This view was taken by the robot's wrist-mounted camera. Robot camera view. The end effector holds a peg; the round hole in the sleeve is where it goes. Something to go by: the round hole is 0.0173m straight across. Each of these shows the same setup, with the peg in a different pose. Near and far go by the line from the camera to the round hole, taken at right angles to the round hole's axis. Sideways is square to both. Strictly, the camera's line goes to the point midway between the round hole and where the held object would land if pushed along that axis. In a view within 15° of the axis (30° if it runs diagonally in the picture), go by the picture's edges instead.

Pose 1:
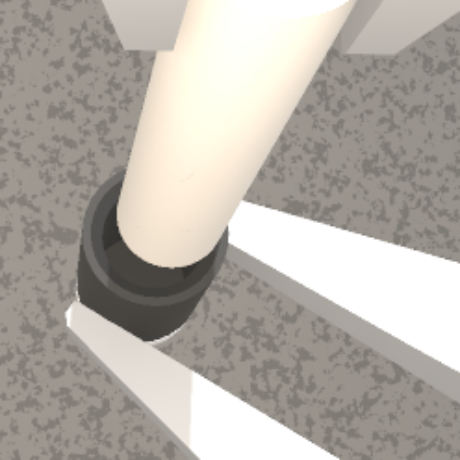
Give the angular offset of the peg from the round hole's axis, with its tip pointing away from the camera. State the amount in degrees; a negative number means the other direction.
-2
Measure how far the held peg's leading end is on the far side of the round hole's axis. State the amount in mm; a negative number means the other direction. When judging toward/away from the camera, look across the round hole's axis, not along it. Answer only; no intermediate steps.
1.2
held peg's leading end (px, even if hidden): (169, 219)
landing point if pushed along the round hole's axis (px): (165, 229)
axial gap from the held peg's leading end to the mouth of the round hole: 6.0 mm

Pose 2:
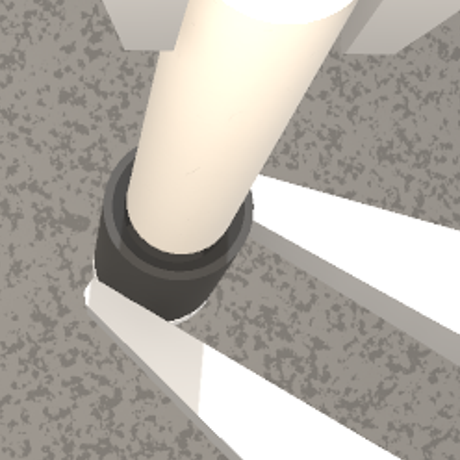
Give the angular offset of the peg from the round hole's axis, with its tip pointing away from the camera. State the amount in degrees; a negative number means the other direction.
0
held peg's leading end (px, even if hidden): (179, 205)
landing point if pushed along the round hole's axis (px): (178, 206)
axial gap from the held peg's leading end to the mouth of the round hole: 0.8 mm

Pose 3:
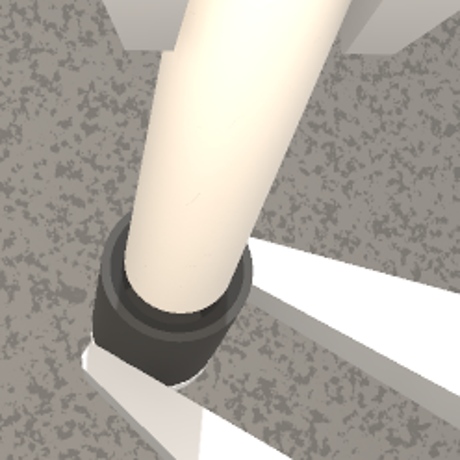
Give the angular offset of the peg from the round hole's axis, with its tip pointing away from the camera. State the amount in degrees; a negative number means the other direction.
-4
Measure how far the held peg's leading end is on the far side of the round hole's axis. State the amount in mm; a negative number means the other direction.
0.0
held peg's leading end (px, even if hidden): (177, 267)
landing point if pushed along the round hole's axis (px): (177, 268)
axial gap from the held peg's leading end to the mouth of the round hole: 0.7 mm

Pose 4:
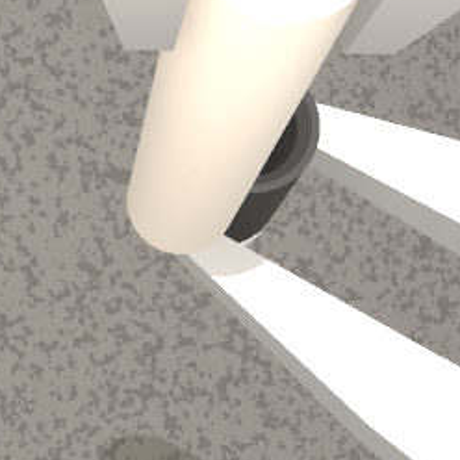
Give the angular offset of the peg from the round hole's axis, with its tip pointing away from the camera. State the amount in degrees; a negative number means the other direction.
0
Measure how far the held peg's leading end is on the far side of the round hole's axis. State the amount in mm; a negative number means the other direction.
-21.8
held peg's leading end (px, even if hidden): (179, 205)
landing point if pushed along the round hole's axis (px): (171, 225)
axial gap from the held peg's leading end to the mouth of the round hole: 11.4 mm

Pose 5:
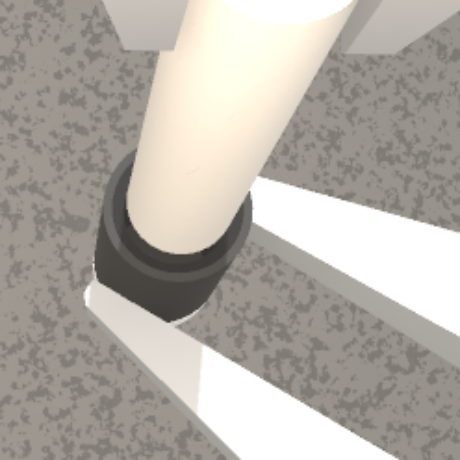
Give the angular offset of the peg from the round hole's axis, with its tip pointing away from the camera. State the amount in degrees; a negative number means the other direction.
0
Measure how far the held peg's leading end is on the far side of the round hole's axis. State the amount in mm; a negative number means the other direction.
0.0
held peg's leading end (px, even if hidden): (179, 205)
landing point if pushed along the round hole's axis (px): (177, 208)
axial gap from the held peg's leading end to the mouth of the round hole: 1.8 mm

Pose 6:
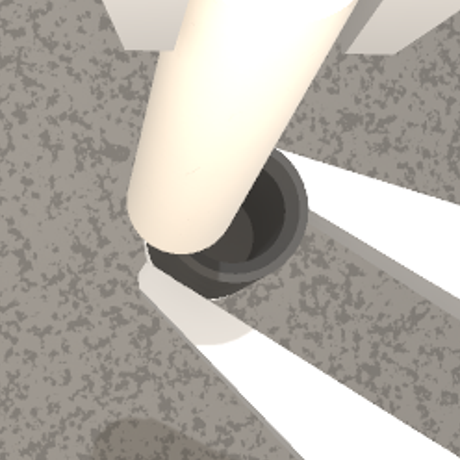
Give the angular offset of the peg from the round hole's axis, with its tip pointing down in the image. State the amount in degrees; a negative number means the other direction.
8
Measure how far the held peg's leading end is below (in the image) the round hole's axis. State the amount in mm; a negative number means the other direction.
0.2
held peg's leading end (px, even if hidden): (179, 205)
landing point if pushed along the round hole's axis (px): (175, 211)
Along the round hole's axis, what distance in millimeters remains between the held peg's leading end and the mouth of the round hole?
Can't tell exactly from nearly end-on: about 0 to 13 mm. A side view would help.

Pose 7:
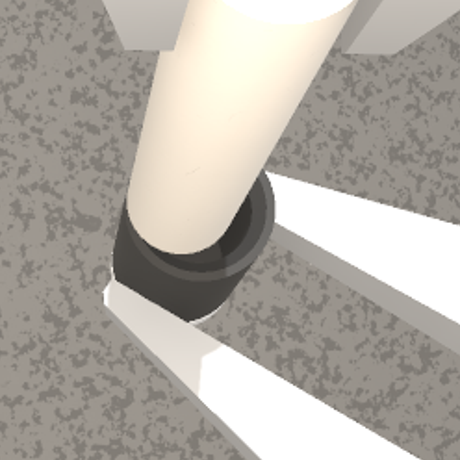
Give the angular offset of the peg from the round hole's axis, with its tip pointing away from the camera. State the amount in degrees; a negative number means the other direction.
0
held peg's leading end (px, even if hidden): (179, 205)
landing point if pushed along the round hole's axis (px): (179, 205)
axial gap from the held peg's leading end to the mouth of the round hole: 0.2 mm
